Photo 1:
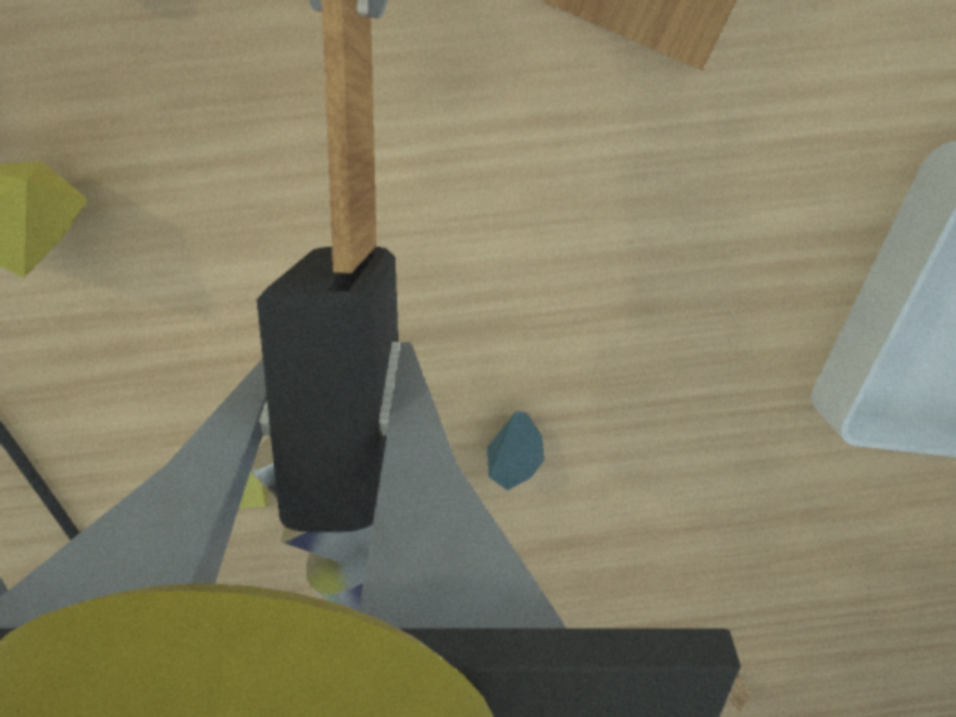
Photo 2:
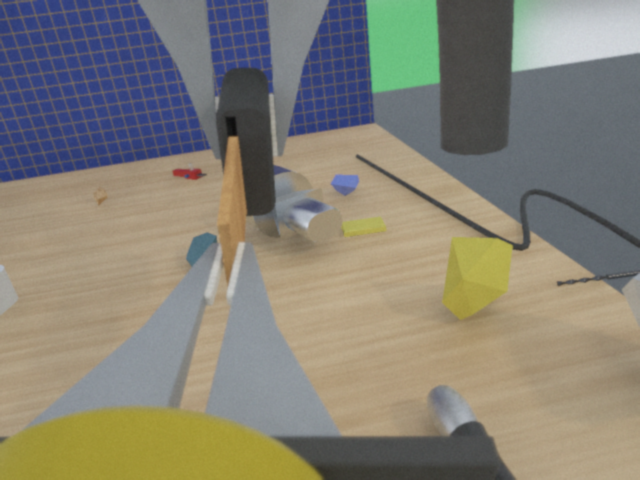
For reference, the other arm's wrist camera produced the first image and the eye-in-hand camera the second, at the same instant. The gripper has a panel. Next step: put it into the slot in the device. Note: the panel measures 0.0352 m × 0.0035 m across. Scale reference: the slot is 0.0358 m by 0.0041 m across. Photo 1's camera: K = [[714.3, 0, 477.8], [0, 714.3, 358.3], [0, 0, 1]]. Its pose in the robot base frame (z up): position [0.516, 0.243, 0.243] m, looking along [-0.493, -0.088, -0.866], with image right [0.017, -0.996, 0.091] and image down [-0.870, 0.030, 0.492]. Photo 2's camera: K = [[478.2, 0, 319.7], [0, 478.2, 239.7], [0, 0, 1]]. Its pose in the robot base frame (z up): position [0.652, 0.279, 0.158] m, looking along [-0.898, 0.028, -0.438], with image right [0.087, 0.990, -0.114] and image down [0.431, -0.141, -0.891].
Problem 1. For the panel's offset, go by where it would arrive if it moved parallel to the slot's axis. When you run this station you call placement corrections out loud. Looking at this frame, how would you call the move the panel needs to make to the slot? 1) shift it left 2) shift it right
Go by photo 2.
1

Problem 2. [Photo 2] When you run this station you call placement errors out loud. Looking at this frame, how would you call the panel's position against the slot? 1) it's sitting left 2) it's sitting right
2

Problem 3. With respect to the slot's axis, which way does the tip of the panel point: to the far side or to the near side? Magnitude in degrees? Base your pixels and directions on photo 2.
Near side, 2 degrees

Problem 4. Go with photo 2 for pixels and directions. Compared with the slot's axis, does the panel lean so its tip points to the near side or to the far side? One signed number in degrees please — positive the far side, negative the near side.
-2

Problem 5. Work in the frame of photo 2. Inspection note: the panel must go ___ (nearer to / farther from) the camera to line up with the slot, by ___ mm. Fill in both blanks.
Nearer to, 7.2 mm

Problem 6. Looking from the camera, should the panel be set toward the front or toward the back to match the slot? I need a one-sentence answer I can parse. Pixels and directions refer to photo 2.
It should be set toward the front.
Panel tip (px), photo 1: [357, 258]
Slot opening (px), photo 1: [353, 270]
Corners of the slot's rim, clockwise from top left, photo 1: [357, 253], [375, 253], [348, 290], [326, 290]
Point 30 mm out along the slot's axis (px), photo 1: [344, 114]
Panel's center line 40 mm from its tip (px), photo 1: [350, 55]
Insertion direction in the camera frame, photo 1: [0.00, 0.94, 0.33]
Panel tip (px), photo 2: [238, 175]
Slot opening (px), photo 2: [235, 158]
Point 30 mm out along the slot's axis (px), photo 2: [232, 196]
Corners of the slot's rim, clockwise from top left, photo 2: [224, 116], [235, 116], [244, 196], [235, 196]
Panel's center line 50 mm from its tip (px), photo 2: [231, 252]
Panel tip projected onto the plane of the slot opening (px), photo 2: [238, 174]
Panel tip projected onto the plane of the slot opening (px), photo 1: [357, 262]
